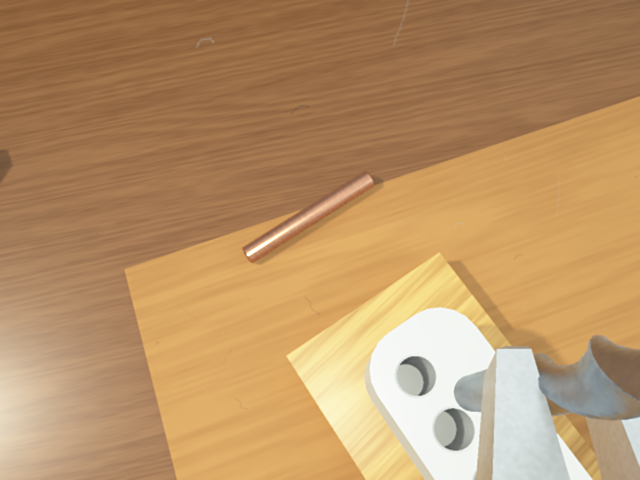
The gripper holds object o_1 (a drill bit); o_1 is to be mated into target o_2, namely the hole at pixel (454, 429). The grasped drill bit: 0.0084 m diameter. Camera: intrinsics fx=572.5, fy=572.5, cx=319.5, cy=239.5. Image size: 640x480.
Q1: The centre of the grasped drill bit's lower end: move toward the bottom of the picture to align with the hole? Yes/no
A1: Yes
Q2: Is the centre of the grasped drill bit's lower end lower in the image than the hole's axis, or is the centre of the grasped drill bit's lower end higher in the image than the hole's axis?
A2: Higher
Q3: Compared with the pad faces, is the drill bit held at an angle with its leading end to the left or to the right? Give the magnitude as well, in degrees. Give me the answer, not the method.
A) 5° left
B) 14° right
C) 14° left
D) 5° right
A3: D
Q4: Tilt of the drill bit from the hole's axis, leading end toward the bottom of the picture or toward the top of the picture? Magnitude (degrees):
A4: 2° up
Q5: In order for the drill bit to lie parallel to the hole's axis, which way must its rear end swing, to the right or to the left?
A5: Right
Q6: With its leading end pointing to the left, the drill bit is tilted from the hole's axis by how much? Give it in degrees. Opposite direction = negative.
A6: -3
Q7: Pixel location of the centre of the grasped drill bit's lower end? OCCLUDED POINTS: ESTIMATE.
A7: (471, 393)
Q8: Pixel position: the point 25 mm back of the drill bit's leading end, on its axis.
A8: (493, 390)
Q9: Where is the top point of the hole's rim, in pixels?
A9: (453, 408)
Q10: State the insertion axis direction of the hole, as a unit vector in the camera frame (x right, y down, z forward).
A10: [0.03, 0.30, 0.95]
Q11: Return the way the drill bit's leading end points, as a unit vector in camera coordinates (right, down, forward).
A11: [0.08, 0.28, 0.96]
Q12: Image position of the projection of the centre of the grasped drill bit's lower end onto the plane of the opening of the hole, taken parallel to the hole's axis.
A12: (457, 396)
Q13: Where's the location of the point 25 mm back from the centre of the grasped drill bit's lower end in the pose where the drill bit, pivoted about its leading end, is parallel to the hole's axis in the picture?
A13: (500, 387)
